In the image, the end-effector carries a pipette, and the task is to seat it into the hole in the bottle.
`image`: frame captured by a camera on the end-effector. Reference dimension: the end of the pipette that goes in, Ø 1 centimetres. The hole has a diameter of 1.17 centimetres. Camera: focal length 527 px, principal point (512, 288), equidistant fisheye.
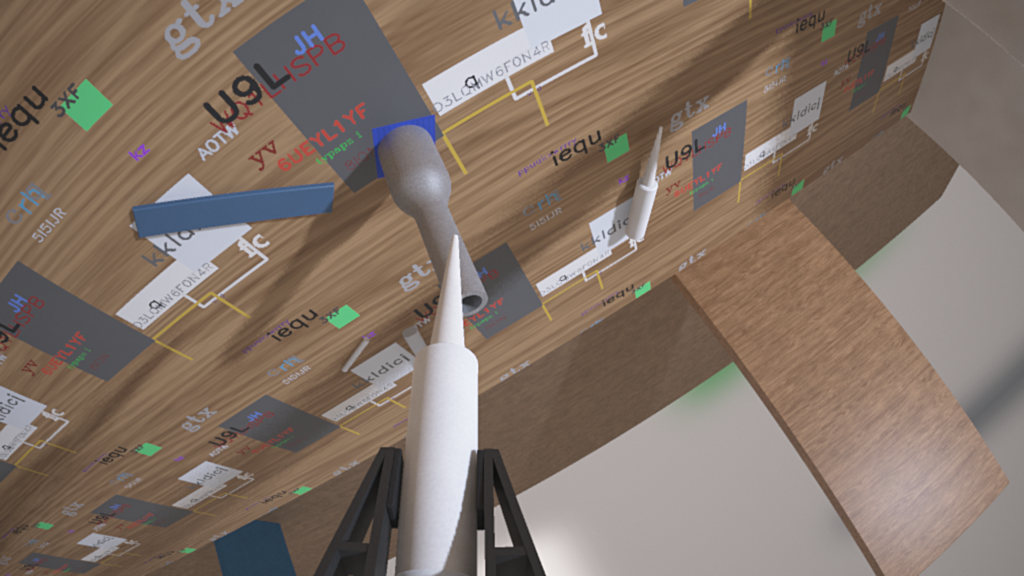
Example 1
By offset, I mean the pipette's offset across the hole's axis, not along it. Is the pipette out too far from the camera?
No
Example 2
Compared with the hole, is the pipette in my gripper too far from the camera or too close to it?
It's too close to the camera.
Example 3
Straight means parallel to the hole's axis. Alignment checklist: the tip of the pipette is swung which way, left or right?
right
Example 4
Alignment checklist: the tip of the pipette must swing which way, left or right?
left
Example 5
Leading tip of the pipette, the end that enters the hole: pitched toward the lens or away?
Away
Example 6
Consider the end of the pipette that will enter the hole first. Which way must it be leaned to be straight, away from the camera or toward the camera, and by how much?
Toward the camera, 16°
